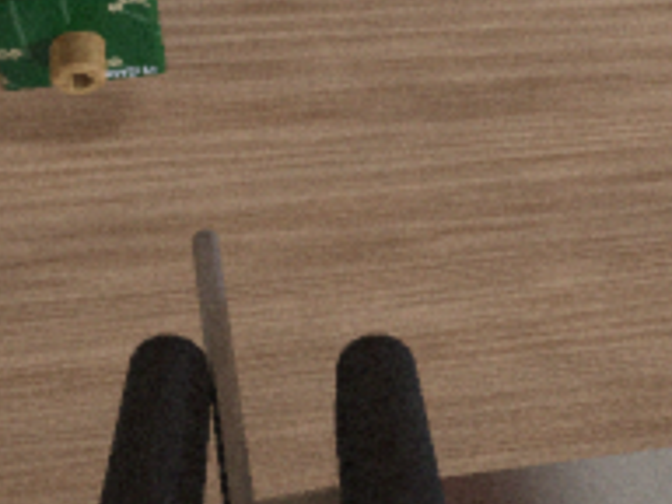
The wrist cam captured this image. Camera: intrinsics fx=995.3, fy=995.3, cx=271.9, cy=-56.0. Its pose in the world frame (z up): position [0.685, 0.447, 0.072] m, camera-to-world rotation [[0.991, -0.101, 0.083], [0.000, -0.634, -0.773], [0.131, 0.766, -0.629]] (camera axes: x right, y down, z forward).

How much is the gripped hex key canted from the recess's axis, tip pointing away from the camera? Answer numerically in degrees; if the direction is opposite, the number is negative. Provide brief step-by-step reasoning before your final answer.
Tip at (204, 234)
20 mm back along its center line: (225, 403)
If it were straight, that would be at (220, 408)
The difference has a component of 3.7 px nearer to the camera
At about 2.65 px/mm, that's 3.7 / 2.65 = 1.4 mm
Its tail end leans asin(1.4 / 20) = 4° that way, so its tip points further from the camera
=> +4
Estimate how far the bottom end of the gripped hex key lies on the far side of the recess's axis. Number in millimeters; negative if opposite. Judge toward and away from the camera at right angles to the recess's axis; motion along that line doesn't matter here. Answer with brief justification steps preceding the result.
Tip at (204, 234), recess at (78, 81)
Gap along the axis ≈ 13.4 mm
Pushed straight in, it lands at (195, 137)
Its miss has a component of 64.3 px further from the camera
Scale that way ≈ 4.16 px/mm
Offset = 64.3 / 4.16 = 15.5 mm
=> +15.5
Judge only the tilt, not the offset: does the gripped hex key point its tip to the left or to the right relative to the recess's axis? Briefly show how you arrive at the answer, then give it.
Tip at (204, 234)
20 mm back along its center line: (225, 403)
If it were straight, that would be at (220, 408)
The difference has a component of 5.1 px to the right
At about 9.23 px/mm, that's 5.1 / 9.23 = 0.6 mm
Its tail end leans asin(0.6 / 20) = 2° that way, so its tip points to the left
=> left
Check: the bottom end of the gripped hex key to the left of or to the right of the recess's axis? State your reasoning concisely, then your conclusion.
Tip at (204, 234), recess at (78, 81)
Gap along the axis ≈ 13.4 mm
Pushed straight in, it lands at (195, 137)
Its miss has a component of 112.7 px to the right
Scale that way ≈ 8.19 px/mm
Offset = 112.7 / 8.19 = 13.8 mm
=> right
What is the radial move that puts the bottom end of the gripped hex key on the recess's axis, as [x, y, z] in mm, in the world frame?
[-12.6, 16.4, 0.0]
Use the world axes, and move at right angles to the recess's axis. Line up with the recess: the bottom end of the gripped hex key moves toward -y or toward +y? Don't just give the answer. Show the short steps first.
Move to the right ≈ -13.8 mm, along [1.00, -0.07, 0.00]
Move further from the camera ≈ -15.5 mm, along [-0.07, -1.00, 0.00]
y: -13.8 × -0.07 + -15.5 × -1.0 = 16.5 mm
=> +y
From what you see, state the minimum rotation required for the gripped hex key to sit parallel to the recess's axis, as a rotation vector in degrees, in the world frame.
[4, -2, 0]
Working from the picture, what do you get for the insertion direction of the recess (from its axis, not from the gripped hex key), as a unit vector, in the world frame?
[0.00, 0.00, -1.00]
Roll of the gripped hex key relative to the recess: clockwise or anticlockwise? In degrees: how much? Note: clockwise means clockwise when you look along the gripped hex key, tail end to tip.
Unclear from this view: probably between 22° clockwise and 33° anticlockwise. I'd look again from closer, or from another side.
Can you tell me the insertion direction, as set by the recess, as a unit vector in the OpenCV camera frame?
[-0.13, -0.77, 0.63]
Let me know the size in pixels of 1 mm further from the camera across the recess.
4.6
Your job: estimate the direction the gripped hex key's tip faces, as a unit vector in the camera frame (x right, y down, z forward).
[-0.16, -0.72, 0.68]
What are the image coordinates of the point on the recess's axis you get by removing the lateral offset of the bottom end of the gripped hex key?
(80, 186)
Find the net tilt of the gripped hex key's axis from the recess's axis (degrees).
4
